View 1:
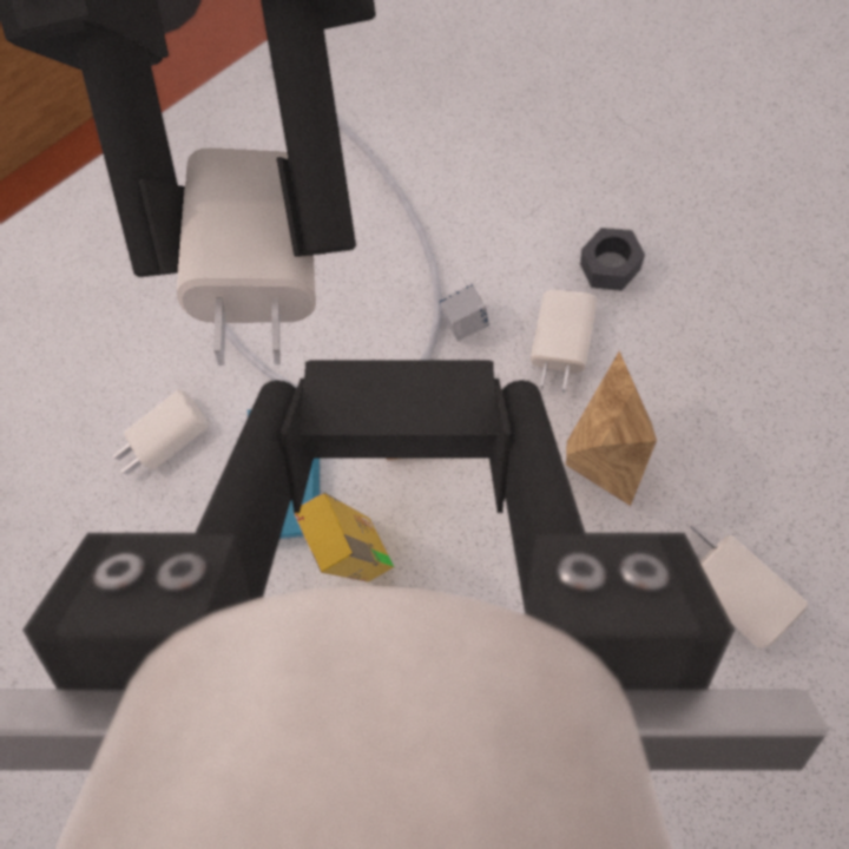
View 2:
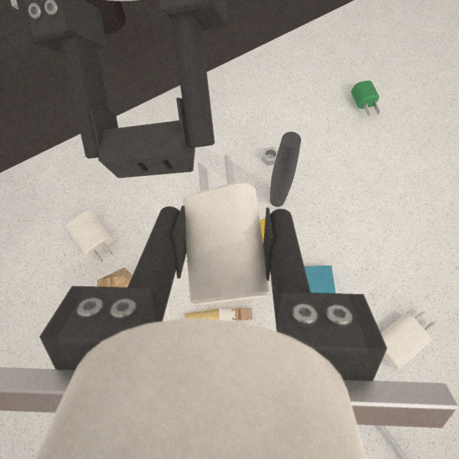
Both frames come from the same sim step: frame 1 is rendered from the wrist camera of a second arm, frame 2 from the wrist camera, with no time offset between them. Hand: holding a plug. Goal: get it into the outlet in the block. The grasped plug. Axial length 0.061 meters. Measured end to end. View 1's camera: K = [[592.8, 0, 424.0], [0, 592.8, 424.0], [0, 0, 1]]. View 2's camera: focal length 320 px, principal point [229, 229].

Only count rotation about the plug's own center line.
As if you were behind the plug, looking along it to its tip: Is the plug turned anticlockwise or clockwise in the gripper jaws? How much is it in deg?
Anticlockwise, 21°
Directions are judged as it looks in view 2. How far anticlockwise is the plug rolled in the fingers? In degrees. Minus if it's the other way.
21
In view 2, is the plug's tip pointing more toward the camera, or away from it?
Away
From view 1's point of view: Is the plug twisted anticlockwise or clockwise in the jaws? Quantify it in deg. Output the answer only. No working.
Clockwise, 21°
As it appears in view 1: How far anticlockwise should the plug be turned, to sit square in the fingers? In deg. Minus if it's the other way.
21
